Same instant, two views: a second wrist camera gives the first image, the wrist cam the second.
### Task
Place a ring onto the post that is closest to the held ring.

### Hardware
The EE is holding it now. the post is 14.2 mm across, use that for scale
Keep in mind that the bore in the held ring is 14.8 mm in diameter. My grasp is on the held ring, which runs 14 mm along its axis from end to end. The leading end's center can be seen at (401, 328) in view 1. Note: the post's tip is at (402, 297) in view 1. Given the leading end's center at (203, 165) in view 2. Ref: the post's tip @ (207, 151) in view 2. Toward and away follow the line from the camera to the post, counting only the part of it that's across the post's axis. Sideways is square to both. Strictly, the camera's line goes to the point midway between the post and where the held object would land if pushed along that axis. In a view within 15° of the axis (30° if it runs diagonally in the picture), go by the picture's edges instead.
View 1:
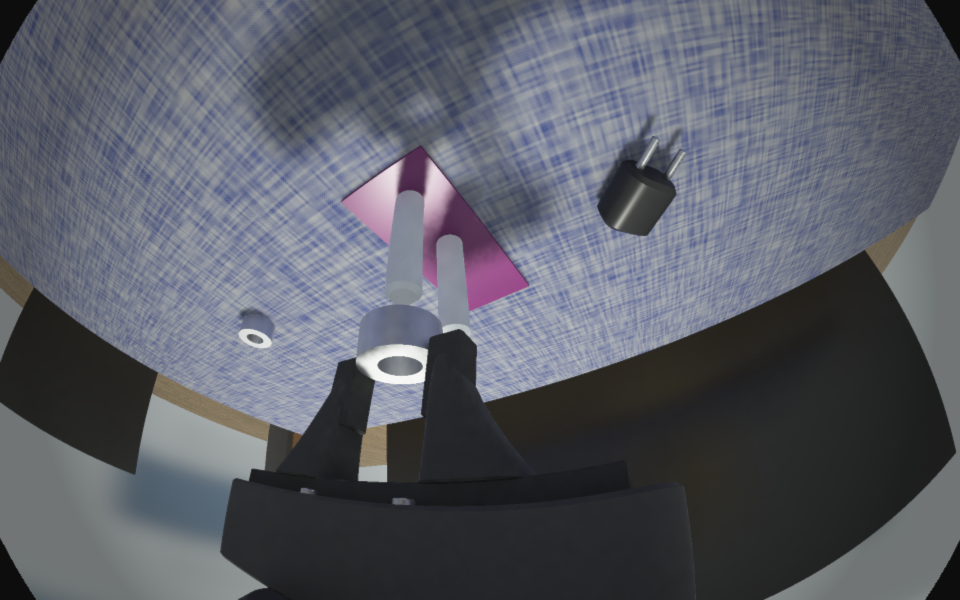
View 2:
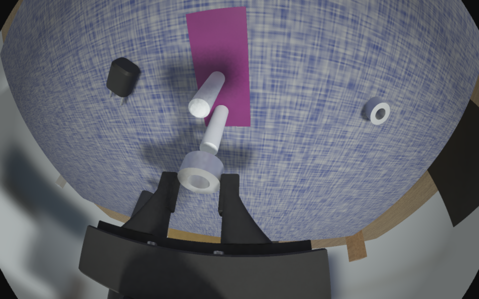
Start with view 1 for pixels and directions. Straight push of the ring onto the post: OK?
Yes. It's lined up and straight, so guide it straight on.
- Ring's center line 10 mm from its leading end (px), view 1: (400, 354)
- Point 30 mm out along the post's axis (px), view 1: (400, 372)
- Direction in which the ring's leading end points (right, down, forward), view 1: [-0.10, -0.80, 0.60]
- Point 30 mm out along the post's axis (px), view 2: (197, 184)
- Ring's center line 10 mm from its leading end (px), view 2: (200, 176)
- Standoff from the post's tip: 14 mm
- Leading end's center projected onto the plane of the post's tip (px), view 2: (207, 151)
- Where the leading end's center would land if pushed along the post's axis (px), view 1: (402, 296)
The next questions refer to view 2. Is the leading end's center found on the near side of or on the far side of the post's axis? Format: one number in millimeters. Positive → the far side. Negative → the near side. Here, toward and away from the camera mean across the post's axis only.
0
